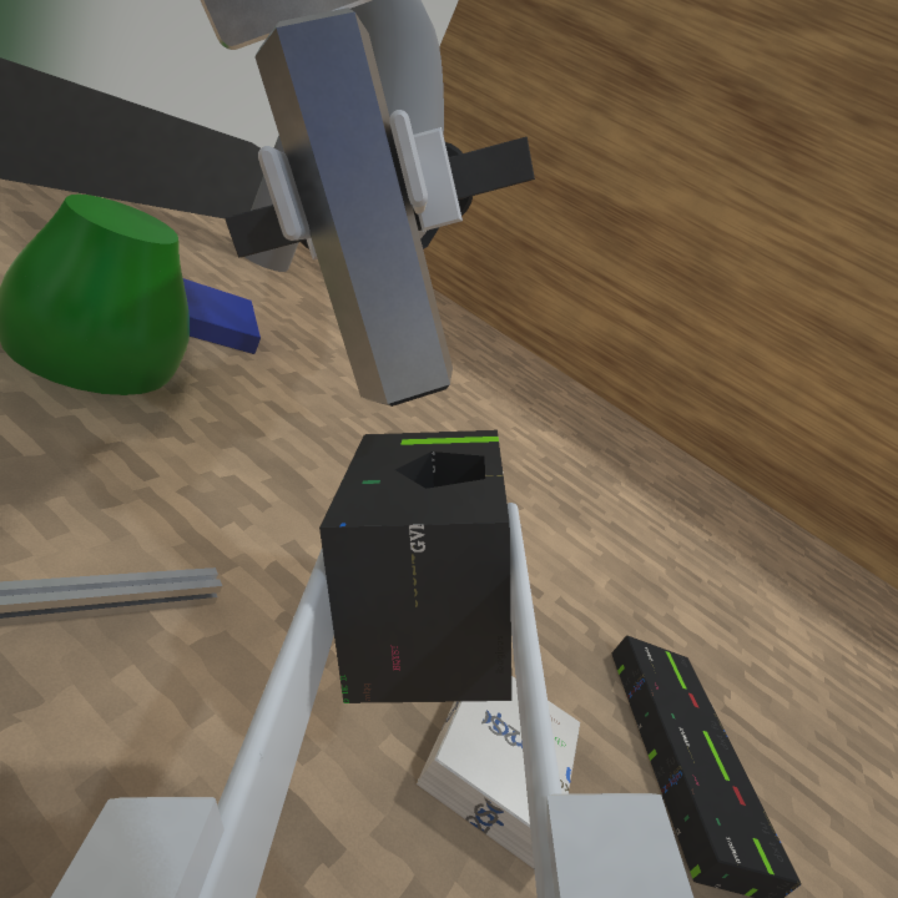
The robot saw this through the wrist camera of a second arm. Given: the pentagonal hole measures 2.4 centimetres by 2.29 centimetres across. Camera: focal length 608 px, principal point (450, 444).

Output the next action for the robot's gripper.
Swing the gripped insert's rear end 11 degrees right, pivoting on its tip. Move the gripped insert 6.8 mm right and 2.0 mm away from the camera. Then push it straight in.
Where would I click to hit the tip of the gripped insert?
(411, 390)
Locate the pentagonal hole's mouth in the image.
(444, 468)
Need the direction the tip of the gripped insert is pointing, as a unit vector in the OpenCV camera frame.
[0.24, 0.91, 0.34]
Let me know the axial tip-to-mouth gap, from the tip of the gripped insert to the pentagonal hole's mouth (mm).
21.4 mm
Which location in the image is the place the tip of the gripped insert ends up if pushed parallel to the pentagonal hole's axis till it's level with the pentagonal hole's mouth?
(417, 473)
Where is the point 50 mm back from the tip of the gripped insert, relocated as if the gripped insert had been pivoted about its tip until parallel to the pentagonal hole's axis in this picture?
(395, 157)
